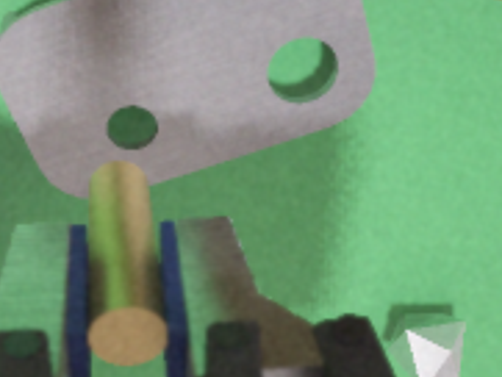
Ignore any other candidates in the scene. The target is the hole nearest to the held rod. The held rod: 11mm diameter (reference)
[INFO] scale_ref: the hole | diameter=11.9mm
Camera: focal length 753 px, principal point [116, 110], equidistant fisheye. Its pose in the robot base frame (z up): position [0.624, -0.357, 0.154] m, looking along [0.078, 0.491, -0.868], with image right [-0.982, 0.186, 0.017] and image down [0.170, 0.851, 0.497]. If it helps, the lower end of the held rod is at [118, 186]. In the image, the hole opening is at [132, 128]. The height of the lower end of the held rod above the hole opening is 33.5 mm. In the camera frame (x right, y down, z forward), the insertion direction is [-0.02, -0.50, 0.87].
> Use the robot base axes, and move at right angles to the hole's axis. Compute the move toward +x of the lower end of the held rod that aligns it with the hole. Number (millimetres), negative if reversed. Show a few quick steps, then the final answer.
Move to the right ≈ 3.4 mm, along [-0.99, 0.14, 0.00]
Move away from the viewer ≈ 7.8 mm, along [0.14, 0.99, 0.00]
x: 3.4 × -0.99 + 7.8 × 0.14 = -2.3 mm
So: -2.3
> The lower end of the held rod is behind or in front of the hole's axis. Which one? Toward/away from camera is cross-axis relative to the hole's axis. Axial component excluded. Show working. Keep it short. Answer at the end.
Leading end at [118, 186], hole at [132, 128]
Gap along the axis ≈ 33.5 mm
Pushed straight in, it lands at [115, 99]
Its miss has a component of 29.8 px toward the viewer
Scale that way ≈ 3.83 px/mm
Offset = 29.8 / 3.83 = 7.8 mm
So: In front
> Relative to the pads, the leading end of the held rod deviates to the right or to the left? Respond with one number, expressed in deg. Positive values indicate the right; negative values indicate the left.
-1
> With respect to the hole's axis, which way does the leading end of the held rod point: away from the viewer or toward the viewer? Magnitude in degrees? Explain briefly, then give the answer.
If it were straight, the held rod would be seen about 36° from end-on
It's seen about 31° from end-on
Its back end leans 36 - 31 = 5° toward the viewer, so its leading end points away from the viewer
So: Away, 5°
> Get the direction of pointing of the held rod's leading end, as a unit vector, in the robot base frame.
[0.03, 0.08, -1.00]
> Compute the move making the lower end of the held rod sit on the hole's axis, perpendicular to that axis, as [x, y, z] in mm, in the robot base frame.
[-2.3, 8.2, 0.0]
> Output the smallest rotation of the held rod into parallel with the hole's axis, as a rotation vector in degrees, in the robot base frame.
[-5, 2, 0]
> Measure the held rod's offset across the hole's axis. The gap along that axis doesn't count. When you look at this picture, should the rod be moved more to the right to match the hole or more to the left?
right
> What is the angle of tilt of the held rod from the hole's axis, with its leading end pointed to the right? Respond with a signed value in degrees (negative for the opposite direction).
-1
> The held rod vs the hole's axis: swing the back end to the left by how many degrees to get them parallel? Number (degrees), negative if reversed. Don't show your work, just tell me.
1
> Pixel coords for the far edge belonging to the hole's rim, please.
[133, 150]
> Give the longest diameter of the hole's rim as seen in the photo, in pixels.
52 px
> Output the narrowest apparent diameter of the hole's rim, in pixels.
44 px
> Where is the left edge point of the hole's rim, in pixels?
[106, 129]
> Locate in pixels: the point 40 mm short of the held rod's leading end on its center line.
[127, 330]
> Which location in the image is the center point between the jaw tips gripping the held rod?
[124, 261]
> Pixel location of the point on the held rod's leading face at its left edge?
[89, 188]
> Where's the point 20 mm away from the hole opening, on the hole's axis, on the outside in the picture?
[135, 178]
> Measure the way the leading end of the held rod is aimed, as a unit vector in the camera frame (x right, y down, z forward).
[-0.03, -0.42, 0.91]
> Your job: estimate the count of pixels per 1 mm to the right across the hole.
4.4
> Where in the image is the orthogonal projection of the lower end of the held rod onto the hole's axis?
[138, 218]
